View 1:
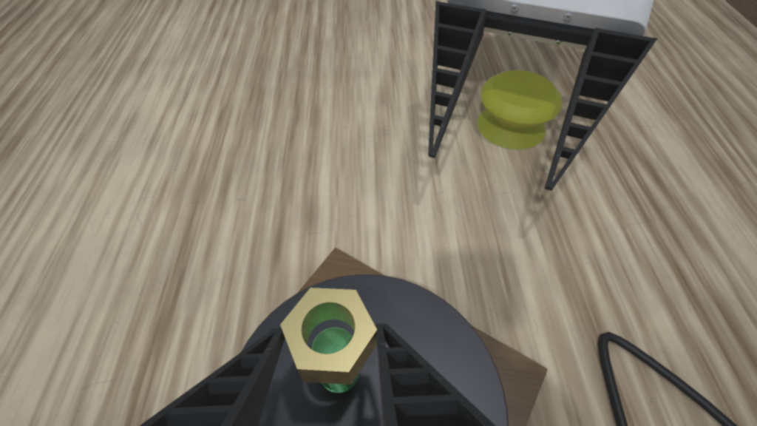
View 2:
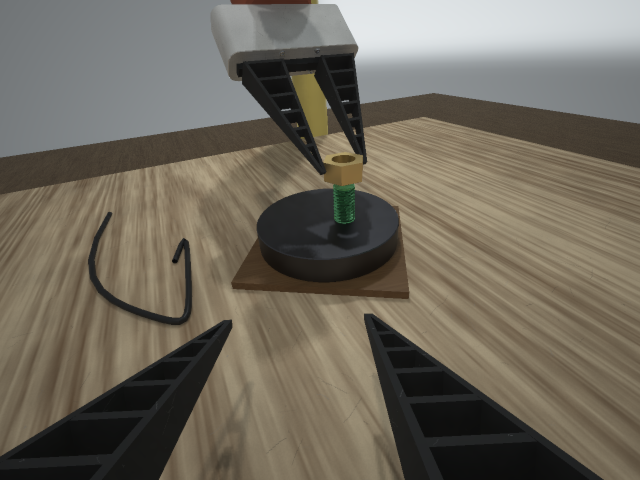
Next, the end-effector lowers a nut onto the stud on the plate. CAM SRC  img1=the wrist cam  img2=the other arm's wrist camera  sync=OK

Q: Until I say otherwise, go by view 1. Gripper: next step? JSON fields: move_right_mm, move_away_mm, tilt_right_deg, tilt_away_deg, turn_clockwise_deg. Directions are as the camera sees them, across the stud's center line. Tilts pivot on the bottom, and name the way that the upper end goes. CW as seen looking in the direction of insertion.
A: {"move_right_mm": 0.1, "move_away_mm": -0.1, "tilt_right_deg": 0, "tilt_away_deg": 0, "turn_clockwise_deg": 0}
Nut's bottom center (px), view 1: (332, 342)
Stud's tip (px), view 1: (333, 348)
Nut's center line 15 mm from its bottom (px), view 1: (328, 329)
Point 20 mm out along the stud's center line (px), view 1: (329, 331)
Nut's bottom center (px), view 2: (343, 177)
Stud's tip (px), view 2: (343, 185)
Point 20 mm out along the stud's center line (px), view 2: (343, 163)
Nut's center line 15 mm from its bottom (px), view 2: (343, 161)
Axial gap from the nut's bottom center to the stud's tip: 6.8 mm
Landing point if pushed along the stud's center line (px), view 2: (344, 185)
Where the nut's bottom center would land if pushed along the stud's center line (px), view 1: (333, 348)
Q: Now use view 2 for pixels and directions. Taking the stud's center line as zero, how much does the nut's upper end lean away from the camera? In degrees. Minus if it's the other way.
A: 0
